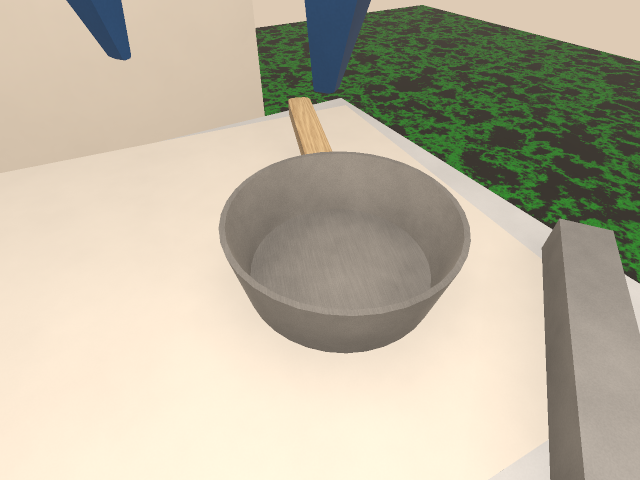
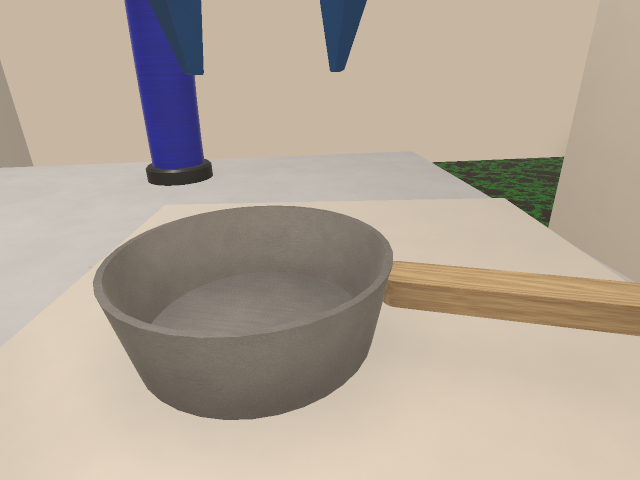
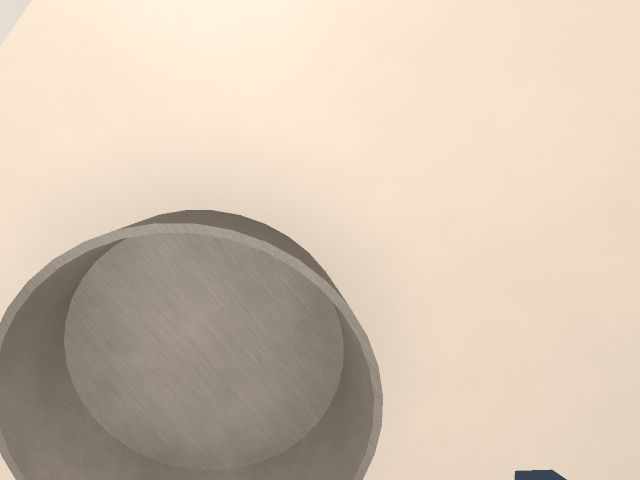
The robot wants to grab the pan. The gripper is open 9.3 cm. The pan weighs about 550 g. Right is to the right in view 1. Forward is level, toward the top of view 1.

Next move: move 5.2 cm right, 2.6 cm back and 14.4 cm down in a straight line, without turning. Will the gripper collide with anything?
Yes.
